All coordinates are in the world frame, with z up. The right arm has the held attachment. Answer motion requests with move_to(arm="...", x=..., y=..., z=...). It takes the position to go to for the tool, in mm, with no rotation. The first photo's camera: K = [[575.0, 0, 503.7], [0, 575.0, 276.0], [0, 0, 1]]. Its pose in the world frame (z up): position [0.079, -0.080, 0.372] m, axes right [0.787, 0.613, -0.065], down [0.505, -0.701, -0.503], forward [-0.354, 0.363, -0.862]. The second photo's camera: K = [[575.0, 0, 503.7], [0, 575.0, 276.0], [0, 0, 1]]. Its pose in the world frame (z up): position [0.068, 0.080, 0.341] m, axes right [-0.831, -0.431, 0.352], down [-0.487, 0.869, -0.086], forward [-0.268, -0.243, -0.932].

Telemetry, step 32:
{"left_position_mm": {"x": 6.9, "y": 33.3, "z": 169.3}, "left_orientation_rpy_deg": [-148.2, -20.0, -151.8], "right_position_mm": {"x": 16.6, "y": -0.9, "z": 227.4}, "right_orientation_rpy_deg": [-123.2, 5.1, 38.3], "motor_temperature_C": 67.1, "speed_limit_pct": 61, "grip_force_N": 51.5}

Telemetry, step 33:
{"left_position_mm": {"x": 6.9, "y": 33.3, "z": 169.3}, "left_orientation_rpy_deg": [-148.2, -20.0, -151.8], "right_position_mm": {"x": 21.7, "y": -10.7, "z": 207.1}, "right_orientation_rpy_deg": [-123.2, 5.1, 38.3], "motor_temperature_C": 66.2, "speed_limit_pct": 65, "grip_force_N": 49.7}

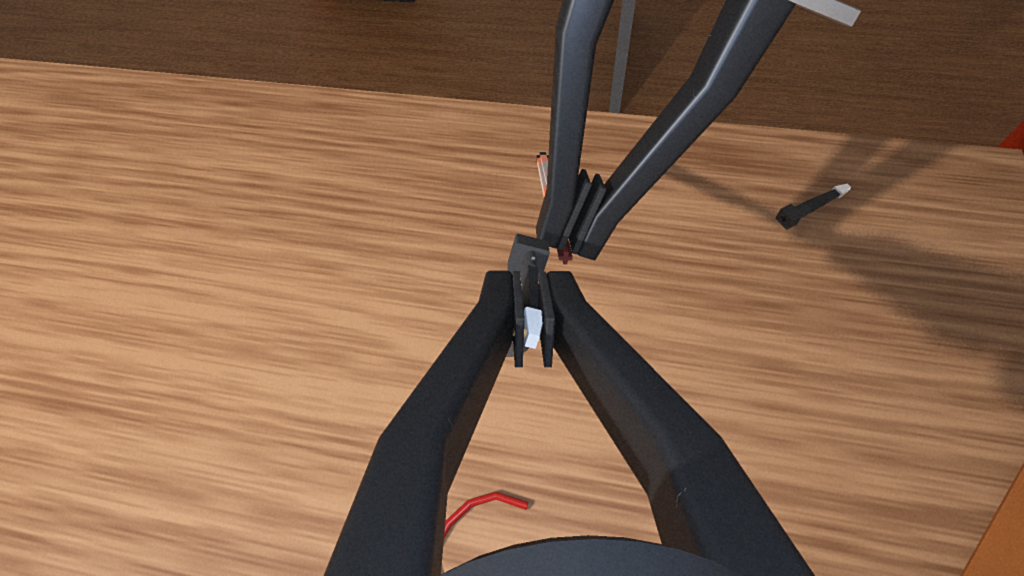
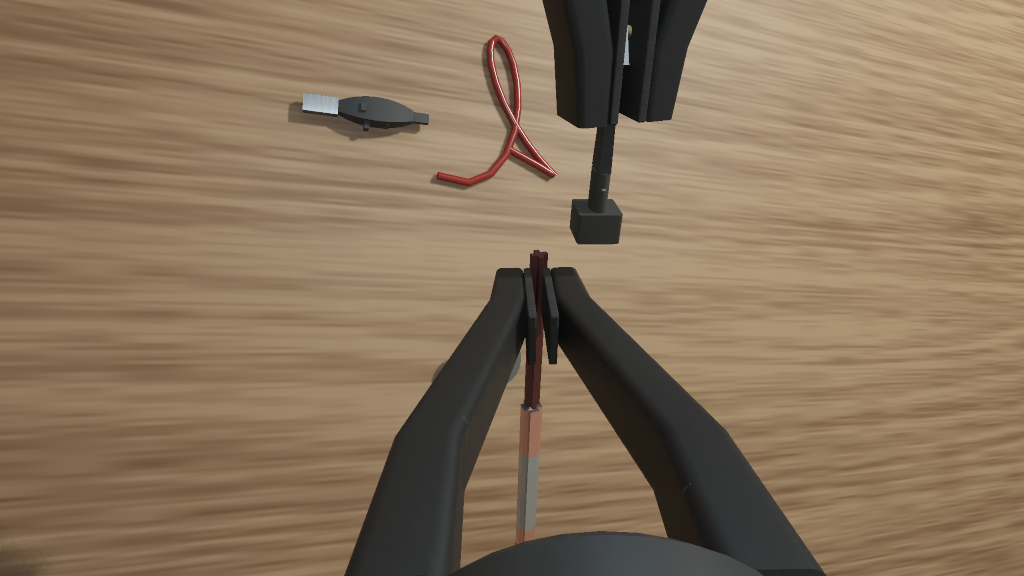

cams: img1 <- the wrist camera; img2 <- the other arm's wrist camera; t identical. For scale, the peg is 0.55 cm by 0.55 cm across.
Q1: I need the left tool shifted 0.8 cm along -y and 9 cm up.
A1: move_to(arm="left", x=6.9, y=25.3, z=259.3)
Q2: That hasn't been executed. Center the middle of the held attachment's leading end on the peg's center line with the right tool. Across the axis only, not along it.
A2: move_to(arm="right", x=35.7, y=-3.8, z=201.2)
